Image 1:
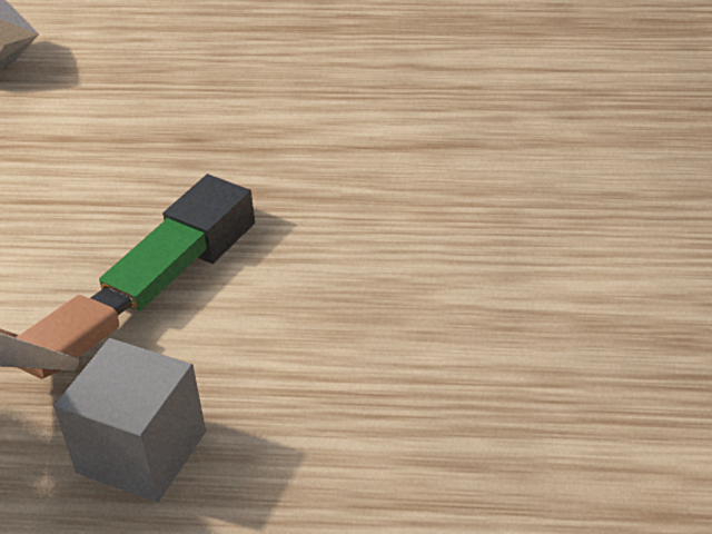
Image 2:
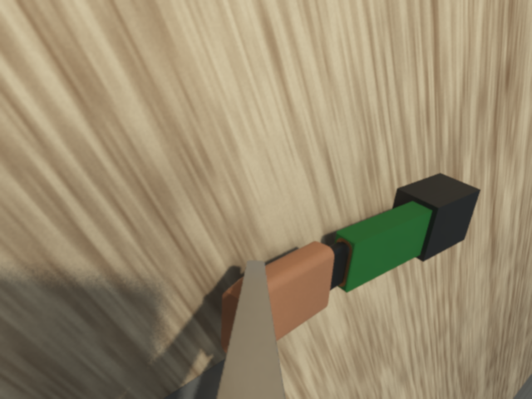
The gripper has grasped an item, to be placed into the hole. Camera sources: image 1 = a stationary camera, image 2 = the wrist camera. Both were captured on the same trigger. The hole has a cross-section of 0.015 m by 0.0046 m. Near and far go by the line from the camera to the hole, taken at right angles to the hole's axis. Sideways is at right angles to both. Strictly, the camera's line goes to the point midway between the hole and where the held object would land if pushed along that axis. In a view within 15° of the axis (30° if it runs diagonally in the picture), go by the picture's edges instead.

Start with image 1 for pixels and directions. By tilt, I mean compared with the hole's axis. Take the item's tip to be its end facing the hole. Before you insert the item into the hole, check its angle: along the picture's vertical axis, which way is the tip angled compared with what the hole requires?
Down
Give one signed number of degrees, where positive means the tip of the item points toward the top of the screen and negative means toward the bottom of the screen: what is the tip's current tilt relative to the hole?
-6
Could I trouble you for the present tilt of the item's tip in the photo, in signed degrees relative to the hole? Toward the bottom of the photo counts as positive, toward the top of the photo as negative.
+6°
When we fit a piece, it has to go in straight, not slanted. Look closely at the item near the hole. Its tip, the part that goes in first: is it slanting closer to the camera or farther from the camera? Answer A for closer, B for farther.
B
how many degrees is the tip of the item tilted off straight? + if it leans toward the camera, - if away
-4°
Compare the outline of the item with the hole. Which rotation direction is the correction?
Clockwise
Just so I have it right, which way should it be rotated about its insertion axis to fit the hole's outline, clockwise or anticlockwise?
Clockwise
